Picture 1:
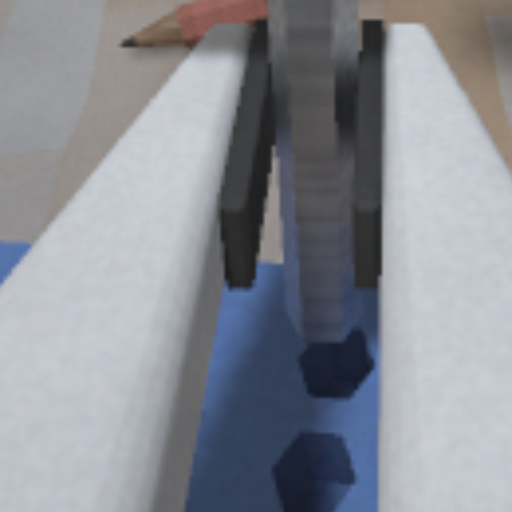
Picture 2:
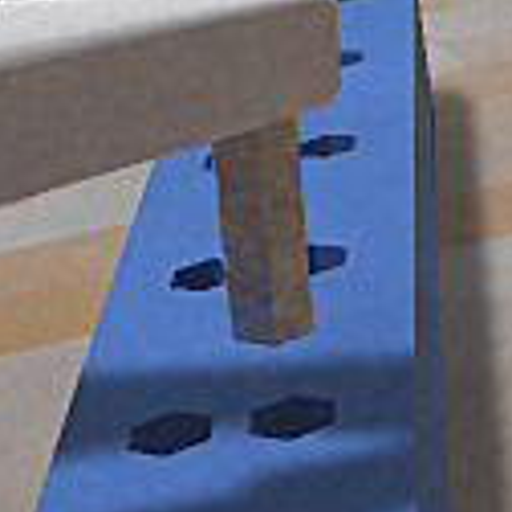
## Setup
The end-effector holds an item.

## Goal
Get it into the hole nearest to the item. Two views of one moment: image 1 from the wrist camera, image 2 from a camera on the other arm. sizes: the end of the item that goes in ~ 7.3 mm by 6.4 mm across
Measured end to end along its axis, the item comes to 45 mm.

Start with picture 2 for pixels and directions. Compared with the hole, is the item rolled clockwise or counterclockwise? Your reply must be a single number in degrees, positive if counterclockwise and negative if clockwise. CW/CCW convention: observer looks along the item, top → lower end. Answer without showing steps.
9
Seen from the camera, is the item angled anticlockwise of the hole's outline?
Yes
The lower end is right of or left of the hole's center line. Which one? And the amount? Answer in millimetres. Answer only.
0 mm
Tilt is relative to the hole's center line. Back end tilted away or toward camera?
toward
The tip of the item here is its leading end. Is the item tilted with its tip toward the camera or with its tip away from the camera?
It's tilted 6° with its tip away from the camera.
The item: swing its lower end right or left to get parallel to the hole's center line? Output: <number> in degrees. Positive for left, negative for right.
-4
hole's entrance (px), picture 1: (336, 362)
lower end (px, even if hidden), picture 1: (325, 314)
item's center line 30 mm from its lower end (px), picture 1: (314, 65)
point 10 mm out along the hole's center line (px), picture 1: (322, 299)
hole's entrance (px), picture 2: (292, 417)
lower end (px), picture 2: (272, 327)
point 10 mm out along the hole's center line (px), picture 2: (269, 303)
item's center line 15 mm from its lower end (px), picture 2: (255, 151)
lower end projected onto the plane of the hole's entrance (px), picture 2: (290, 418)
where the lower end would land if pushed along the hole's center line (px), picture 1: (335, 363)
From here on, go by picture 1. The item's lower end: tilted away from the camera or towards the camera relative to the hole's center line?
towards
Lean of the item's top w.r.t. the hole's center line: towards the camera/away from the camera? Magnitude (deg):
away, 3 deg
